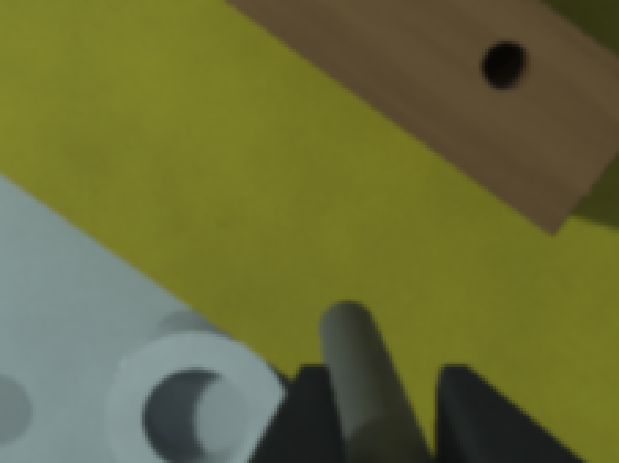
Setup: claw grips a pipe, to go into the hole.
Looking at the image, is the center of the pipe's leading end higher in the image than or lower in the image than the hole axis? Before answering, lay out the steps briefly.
Tip at x=347, y=328, hole at x=506, y=66
Gap along the axis ≈ 50.0 mm
Pushed straight in, it lands at x=341, y=240
Its miss has a component of 176.7 px toward the bottom of the picture
Scale that way ≈ 5.88 px/mm
Offset = 176.7 / 5.88 = 30.1 mm
Answer: Lower

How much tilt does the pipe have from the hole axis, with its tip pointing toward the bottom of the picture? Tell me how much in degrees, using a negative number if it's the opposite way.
10
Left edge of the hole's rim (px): x=481, y=65
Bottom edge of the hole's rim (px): x=505, y=91
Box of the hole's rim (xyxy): [481, 41, 532, 91]
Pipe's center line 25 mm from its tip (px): x=354, y=355
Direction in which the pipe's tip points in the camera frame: [0.06, -0.04, 1.00]
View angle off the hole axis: 10°
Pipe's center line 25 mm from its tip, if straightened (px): x=352, y=390
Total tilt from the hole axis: 10°
